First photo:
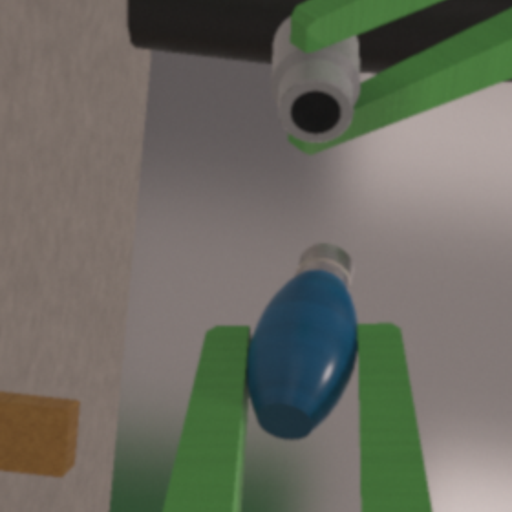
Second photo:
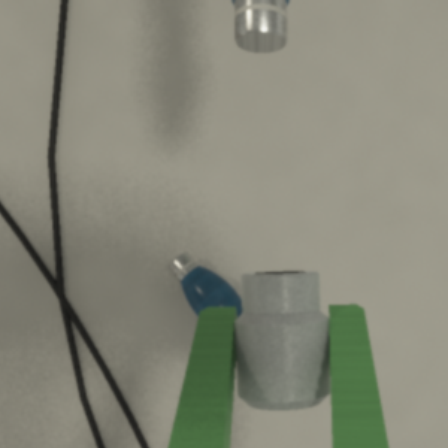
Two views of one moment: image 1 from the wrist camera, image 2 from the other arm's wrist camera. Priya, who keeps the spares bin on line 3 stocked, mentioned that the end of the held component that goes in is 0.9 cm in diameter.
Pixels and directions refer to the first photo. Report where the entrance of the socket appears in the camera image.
(315, 112)

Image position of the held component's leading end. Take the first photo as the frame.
(327, 263)

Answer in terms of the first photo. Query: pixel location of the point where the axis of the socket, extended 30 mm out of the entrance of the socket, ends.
(315, 217)

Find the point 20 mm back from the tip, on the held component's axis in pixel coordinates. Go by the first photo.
(303, 352)

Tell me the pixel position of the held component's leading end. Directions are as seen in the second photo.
(261, 42)

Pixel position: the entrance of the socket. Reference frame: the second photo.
(280, 272)

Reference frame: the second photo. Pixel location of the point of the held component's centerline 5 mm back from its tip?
(260, 14)

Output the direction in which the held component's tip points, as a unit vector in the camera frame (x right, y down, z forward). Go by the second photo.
[0.02, 1.00, -0.04]

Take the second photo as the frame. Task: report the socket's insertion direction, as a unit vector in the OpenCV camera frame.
[0.03, 0.99, 0.15]

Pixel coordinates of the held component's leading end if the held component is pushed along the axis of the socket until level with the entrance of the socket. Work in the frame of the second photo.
(269, 273)

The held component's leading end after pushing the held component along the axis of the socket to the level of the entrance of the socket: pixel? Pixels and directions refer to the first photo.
(325, 121)

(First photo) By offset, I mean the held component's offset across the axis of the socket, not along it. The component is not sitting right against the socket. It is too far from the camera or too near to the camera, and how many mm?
Too far from the camera, by 2 mm.

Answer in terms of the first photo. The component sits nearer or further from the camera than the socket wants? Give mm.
Further, 2 mm.

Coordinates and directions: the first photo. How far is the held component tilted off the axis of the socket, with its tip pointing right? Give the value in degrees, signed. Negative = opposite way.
+10.7

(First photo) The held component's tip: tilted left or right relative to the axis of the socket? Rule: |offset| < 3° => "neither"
Right

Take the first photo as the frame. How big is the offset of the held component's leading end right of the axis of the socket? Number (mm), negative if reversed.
+2

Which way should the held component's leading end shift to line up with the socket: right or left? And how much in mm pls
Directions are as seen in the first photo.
2 mm left
